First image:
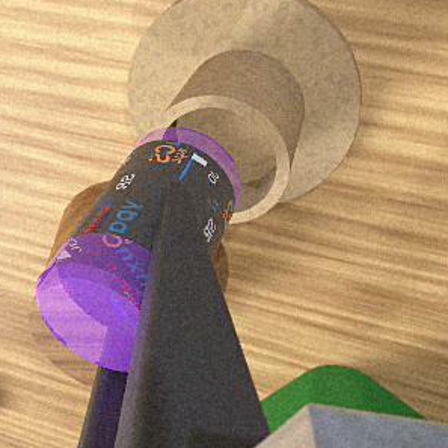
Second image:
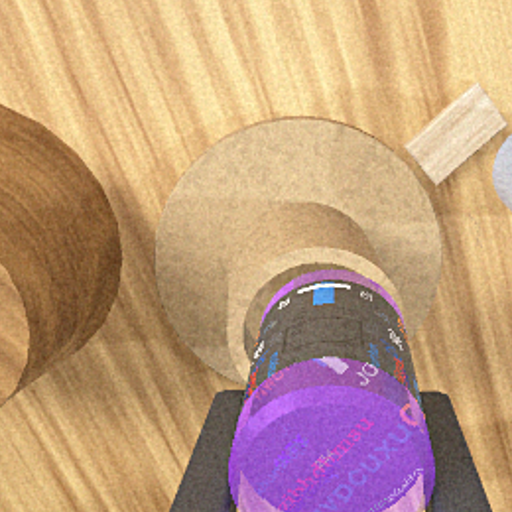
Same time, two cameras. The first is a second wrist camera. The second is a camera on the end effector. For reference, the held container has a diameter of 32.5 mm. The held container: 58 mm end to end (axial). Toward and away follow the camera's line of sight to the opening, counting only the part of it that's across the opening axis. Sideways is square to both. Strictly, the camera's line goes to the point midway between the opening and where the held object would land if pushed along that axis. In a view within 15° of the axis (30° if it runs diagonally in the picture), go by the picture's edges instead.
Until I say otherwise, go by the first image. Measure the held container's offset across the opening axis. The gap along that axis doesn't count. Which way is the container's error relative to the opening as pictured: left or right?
Left

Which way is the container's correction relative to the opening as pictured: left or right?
Right

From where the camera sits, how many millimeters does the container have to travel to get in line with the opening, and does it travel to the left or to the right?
6.1 mm, to the right

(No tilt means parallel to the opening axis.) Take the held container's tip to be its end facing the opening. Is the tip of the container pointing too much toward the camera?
Yes

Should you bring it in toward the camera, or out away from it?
Out away from it
